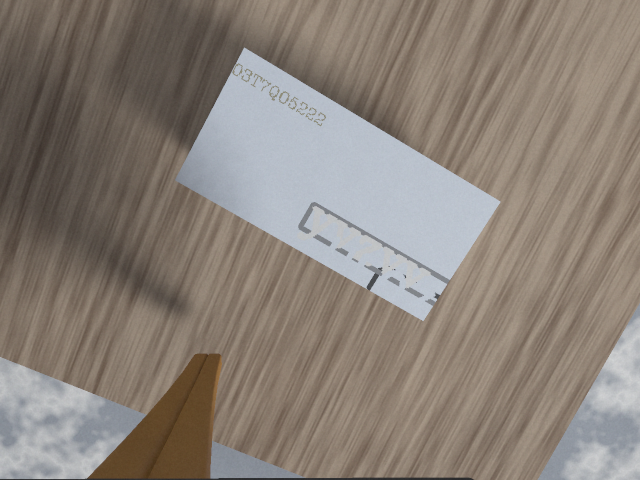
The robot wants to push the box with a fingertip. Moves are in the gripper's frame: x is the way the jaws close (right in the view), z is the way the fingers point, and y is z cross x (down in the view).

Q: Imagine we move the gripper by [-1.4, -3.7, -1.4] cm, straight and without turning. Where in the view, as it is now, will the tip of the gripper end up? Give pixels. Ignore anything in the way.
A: [132, 261]

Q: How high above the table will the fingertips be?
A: 3.4 cm

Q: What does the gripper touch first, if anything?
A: Nothing

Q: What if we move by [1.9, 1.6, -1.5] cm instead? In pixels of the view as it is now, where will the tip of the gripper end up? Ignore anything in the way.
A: [266, 433]

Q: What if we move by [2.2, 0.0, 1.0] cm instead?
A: [280, 342]
